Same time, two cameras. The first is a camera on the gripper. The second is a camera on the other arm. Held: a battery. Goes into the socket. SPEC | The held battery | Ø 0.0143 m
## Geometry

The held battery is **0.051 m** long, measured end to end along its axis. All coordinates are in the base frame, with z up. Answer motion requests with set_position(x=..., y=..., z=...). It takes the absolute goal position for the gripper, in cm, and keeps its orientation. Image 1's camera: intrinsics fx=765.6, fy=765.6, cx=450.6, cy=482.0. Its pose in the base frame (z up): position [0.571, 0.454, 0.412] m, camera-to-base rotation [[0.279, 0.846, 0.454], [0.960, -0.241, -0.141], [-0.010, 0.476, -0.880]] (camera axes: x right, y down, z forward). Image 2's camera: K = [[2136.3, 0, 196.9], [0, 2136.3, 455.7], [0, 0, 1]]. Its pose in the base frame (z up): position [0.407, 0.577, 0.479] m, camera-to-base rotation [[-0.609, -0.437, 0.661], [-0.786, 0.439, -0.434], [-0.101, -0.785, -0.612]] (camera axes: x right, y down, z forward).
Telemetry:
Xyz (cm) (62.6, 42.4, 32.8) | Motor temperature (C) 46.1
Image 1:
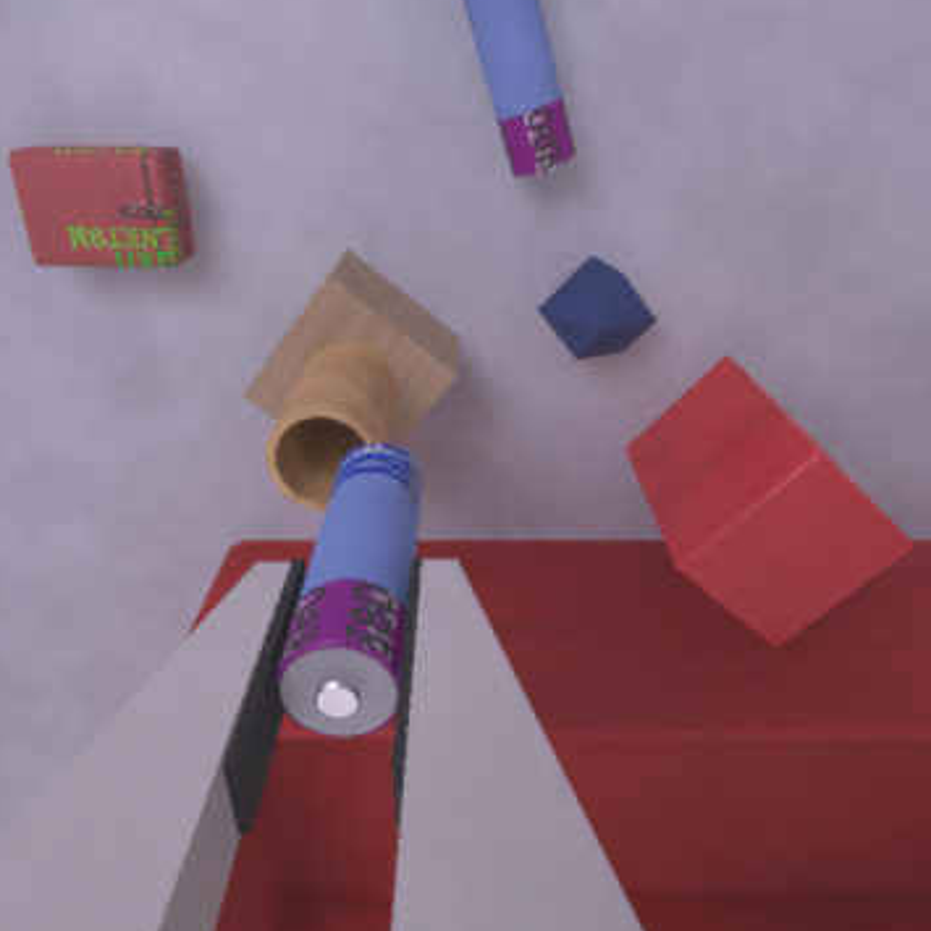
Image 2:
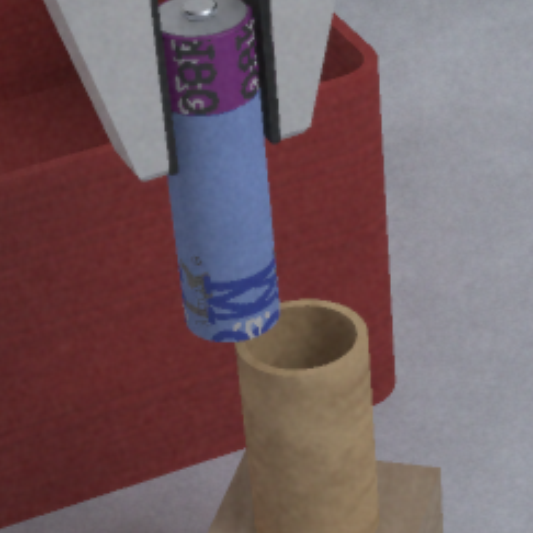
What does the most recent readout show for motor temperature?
46.1 C

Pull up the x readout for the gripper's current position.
62.6 cm
